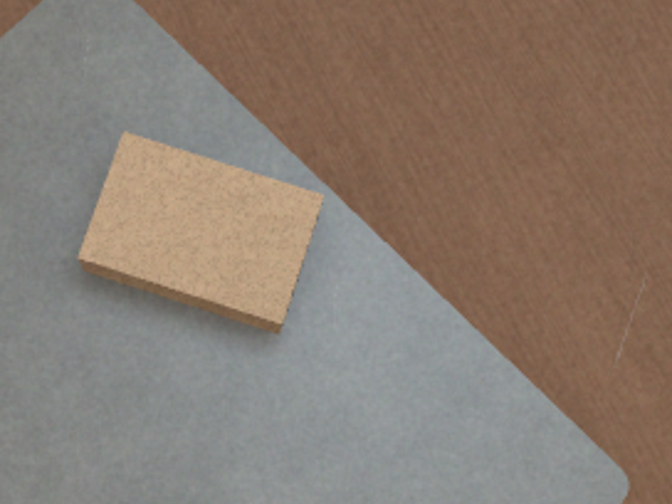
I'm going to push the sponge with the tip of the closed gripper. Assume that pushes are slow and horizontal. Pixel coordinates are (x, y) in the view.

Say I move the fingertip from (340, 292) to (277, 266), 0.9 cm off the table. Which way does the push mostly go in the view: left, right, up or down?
left

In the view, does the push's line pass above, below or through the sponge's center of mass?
Through it

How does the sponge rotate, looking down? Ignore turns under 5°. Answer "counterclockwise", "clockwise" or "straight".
straight
